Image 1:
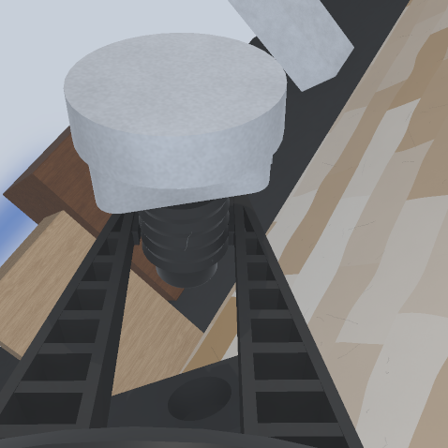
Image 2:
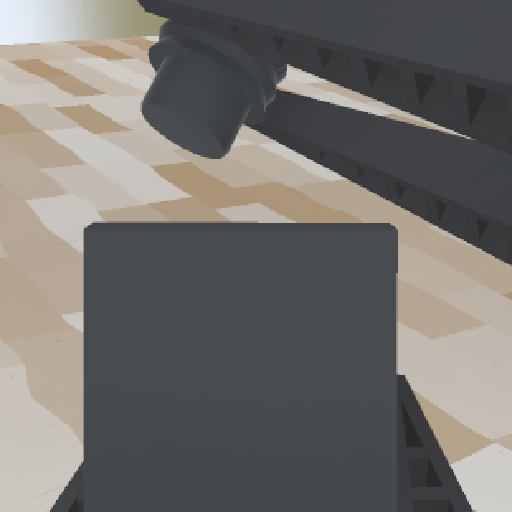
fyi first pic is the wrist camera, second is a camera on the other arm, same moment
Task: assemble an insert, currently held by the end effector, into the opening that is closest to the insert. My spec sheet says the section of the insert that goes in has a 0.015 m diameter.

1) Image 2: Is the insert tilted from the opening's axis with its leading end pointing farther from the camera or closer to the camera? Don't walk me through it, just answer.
Closer

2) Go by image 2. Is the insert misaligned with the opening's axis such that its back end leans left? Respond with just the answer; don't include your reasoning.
No

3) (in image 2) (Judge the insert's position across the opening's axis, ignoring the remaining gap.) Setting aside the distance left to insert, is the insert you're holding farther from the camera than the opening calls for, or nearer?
Farther

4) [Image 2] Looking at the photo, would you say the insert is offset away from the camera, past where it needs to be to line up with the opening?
Yes
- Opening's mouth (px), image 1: (199, 397)
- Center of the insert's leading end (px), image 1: (186, 266)
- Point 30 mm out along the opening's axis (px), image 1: (166, 283)
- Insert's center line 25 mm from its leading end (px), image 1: (182, 185)
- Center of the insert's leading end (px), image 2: (183, 132)
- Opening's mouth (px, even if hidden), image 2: (271, 300)
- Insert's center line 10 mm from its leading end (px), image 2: (211, 77)
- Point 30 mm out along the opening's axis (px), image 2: (271, 99)
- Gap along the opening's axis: 26.8 mm
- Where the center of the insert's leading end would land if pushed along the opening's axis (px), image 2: (182, 304)
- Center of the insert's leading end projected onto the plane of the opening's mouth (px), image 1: (212, 358)

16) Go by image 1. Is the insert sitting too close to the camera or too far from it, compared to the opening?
Too far

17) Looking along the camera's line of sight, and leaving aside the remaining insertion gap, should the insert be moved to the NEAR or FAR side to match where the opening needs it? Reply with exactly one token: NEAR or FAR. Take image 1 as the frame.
NEAR

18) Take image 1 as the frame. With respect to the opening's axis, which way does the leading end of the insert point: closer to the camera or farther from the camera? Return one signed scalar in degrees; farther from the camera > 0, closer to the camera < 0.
+25

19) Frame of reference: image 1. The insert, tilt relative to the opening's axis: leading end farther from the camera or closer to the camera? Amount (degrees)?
25° farther
